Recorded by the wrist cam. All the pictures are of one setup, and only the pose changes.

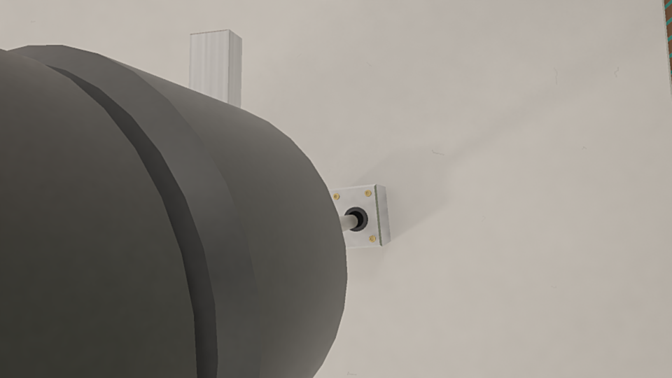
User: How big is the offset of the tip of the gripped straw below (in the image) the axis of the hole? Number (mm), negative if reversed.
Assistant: 1.4
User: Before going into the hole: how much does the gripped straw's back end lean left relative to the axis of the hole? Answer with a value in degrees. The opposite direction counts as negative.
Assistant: -6

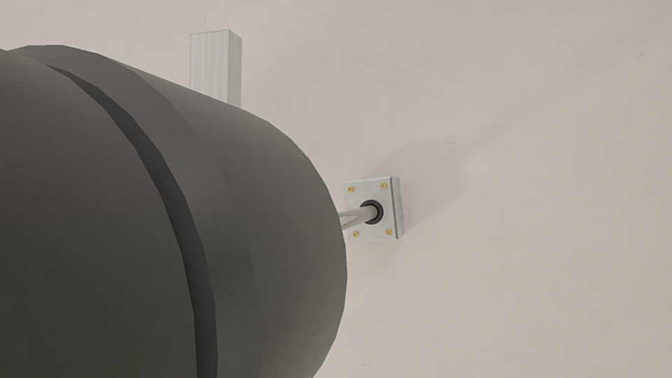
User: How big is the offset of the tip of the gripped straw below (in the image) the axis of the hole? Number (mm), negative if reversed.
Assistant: 0.0
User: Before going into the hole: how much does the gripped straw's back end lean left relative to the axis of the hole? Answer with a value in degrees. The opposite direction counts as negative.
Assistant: 0

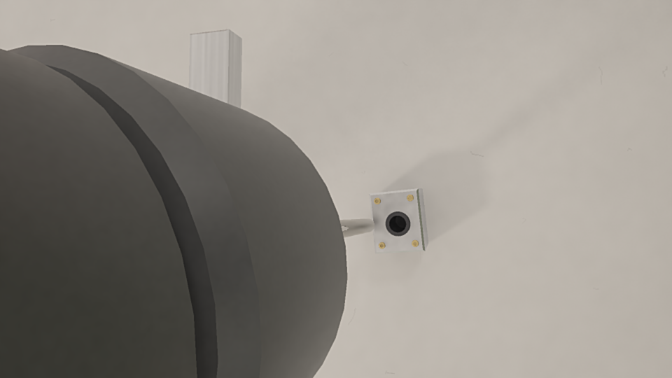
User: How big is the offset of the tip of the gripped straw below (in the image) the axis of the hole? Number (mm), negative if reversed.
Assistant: 0.6
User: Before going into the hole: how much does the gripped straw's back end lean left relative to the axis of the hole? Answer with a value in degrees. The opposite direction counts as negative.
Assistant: -1

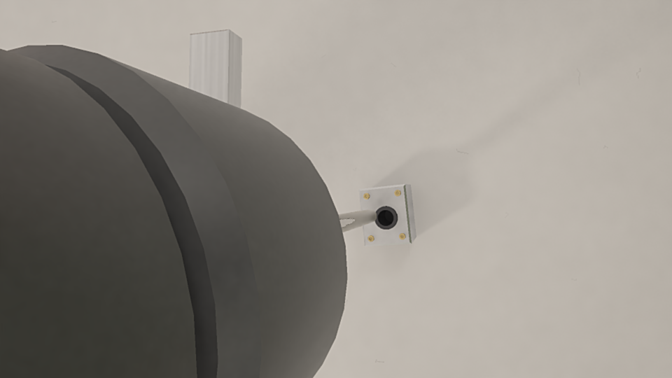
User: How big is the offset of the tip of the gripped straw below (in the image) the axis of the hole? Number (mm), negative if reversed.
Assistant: -2.4
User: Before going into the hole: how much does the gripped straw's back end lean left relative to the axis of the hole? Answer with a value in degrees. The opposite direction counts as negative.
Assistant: 0
